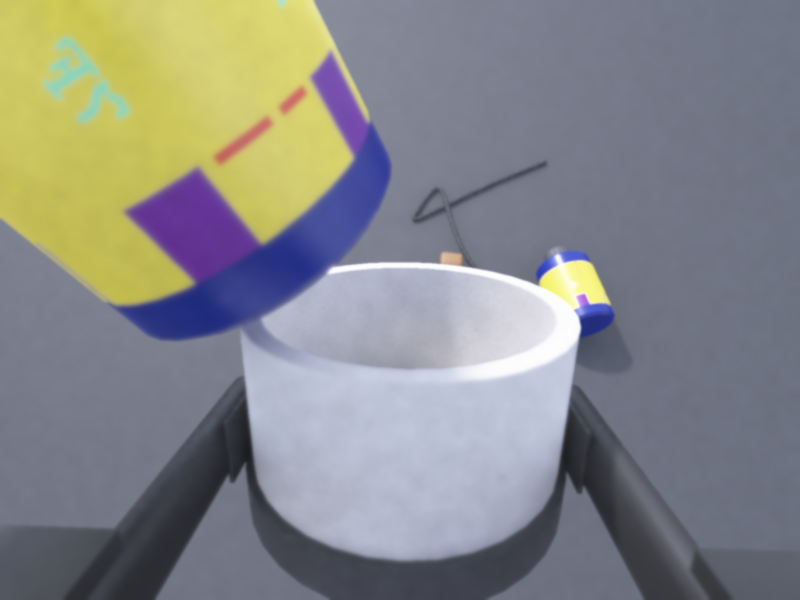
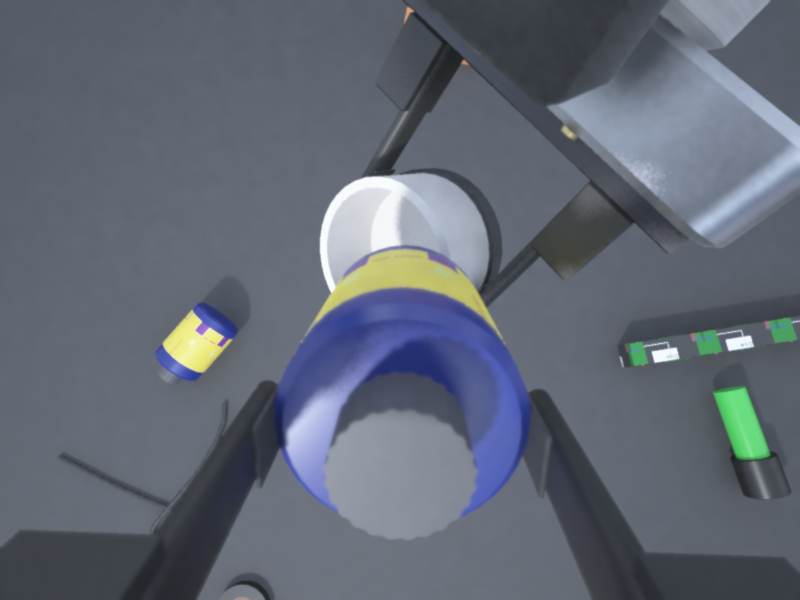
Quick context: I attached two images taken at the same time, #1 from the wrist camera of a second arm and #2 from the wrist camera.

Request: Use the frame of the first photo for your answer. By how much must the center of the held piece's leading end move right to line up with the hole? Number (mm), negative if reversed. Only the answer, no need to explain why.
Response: 22
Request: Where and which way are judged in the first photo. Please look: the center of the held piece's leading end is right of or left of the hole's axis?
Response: Left
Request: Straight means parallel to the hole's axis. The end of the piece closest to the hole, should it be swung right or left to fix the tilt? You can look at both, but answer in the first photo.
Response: It should be swung left.
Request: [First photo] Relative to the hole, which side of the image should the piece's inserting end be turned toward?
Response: Left
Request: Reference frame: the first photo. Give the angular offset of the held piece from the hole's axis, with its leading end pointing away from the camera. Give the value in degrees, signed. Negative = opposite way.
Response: 21
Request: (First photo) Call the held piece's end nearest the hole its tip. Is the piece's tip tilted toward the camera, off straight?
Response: No.
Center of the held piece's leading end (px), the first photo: (267, 234)
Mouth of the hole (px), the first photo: (408, 303)
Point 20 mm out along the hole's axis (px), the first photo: (411, 180)
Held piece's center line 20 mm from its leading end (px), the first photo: (175, 117)
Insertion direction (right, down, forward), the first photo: [-0.02, 0.95, 0.32]
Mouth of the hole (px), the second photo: (379, 261)
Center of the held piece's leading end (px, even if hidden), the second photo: (404, 318)
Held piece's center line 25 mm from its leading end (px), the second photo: (403, 351)
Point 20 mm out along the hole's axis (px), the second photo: (337, 274)
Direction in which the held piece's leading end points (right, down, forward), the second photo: [0.02, -0.28, 0.96]
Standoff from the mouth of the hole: 12 mm
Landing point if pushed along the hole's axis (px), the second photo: (426, 307)
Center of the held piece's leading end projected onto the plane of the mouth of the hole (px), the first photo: (273, 304)
